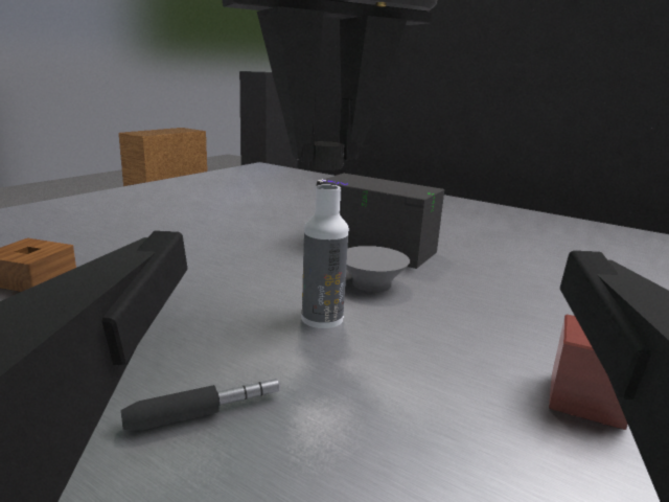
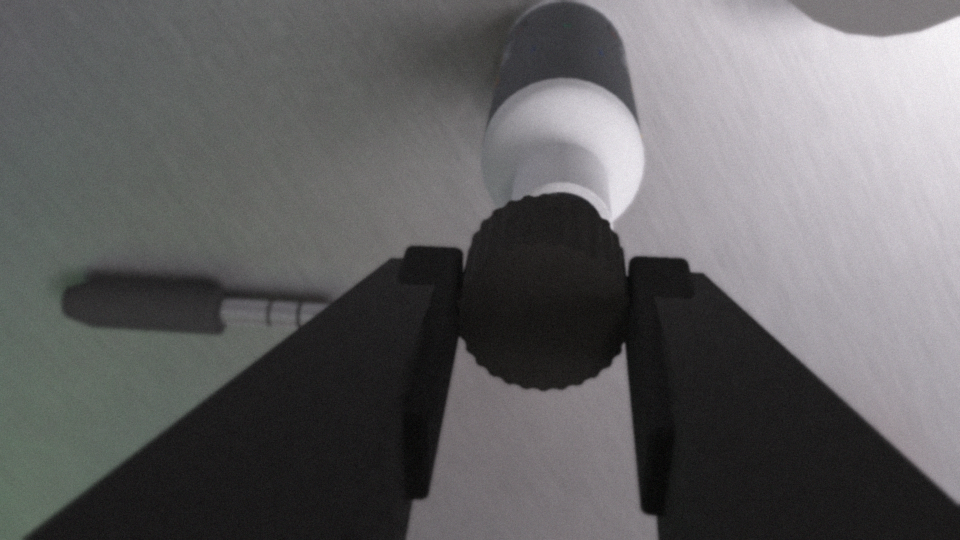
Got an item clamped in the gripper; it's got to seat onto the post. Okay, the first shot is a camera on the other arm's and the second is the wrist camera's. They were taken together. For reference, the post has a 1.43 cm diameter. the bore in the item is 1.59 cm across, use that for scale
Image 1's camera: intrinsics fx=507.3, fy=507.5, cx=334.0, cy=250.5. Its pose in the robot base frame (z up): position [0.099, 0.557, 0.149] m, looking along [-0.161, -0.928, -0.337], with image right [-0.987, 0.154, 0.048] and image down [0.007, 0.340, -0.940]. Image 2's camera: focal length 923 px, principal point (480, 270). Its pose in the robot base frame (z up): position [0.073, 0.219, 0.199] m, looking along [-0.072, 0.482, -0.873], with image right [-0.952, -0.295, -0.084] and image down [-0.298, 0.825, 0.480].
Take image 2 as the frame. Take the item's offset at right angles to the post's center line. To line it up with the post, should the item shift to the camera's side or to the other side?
the other side
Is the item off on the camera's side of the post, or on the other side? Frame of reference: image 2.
the camera's side
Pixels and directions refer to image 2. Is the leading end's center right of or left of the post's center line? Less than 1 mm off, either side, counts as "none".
Left
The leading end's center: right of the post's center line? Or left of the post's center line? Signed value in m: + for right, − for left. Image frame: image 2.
-0.0018
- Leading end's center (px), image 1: (325, 166)
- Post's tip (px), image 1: (328, 187)
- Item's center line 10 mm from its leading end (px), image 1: (326, 149)
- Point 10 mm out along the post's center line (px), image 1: (329, 170)
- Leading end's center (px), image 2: (545, 265)
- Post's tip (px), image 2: (560, 231)
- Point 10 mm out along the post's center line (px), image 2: (559, 265)
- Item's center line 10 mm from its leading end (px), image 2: (543, 306)
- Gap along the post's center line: 0.0117 m
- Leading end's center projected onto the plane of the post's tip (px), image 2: (547, 225)
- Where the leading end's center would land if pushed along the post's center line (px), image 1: (324, 187)
